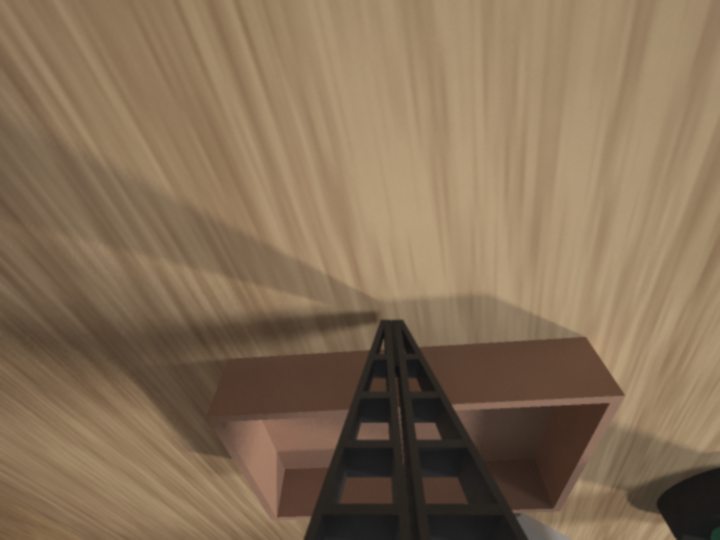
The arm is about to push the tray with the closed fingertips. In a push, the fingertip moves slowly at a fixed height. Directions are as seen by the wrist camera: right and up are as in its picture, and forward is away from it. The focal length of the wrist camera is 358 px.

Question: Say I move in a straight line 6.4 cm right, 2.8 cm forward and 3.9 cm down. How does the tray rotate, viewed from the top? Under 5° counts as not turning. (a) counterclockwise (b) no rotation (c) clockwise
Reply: c

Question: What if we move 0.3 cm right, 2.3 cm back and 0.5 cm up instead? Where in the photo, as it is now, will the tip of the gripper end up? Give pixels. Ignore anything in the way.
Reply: (406, 321)

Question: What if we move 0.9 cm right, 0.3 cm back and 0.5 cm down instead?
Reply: (416, 338)

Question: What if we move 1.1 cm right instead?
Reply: (420, 325)
